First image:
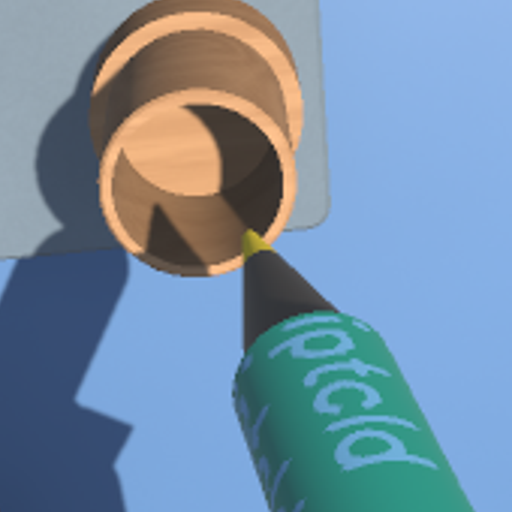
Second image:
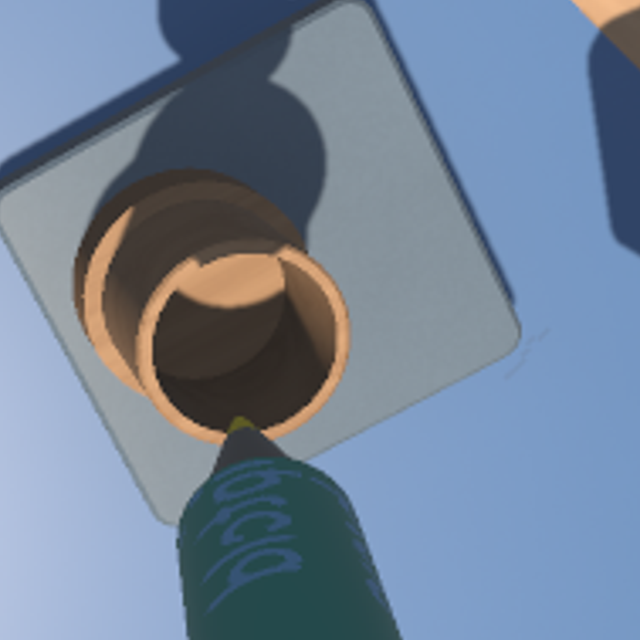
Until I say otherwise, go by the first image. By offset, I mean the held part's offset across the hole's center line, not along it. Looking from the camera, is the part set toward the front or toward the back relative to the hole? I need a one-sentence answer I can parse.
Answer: It is set toward the front.
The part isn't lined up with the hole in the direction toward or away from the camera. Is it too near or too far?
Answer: Too near
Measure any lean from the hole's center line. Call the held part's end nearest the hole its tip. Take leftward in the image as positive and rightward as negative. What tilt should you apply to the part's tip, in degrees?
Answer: -8°
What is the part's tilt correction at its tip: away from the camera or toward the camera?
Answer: The tip needs 3° away from the camera.
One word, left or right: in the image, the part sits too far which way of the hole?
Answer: right
